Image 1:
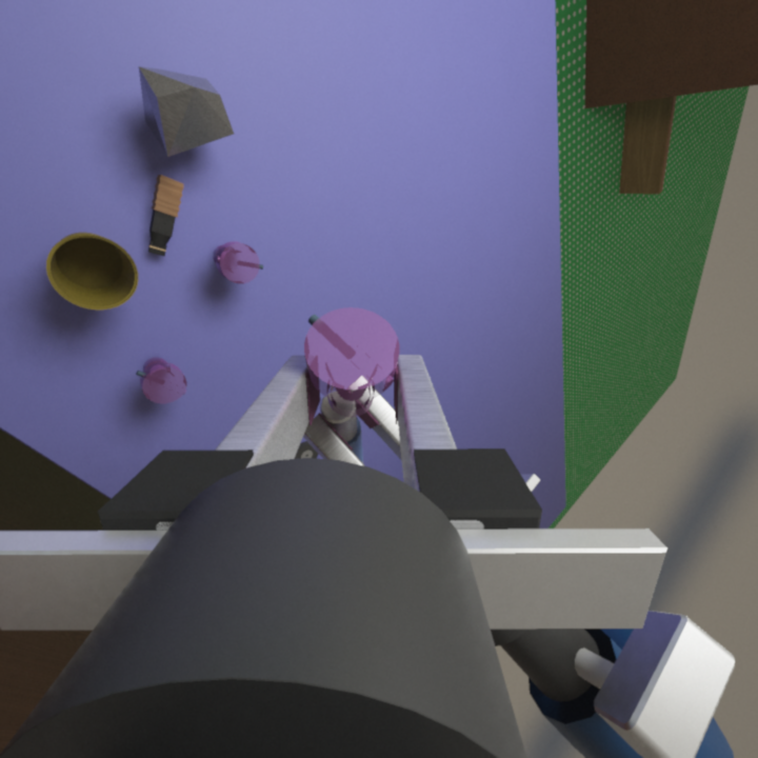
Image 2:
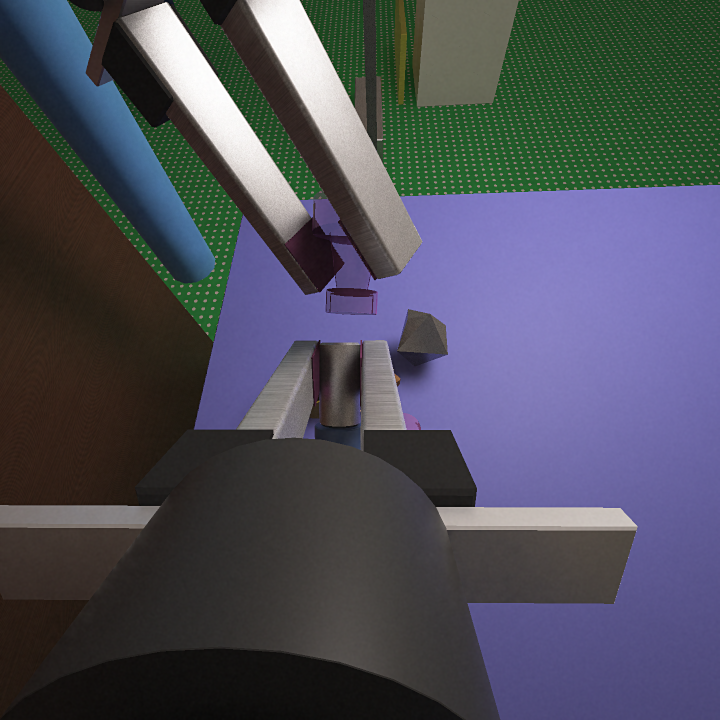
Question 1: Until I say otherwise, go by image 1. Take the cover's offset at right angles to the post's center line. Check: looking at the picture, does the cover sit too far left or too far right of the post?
Too far right

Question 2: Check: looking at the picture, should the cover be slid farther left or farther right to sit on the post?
Farther left

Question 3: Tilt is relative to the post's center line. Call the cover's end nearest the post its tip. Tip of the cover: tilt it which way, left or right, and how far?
3.3° to the right

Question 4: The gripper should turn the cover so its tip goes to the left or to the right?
So the tip goes to the right.

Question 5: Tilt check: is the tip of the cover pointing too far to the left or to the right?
left
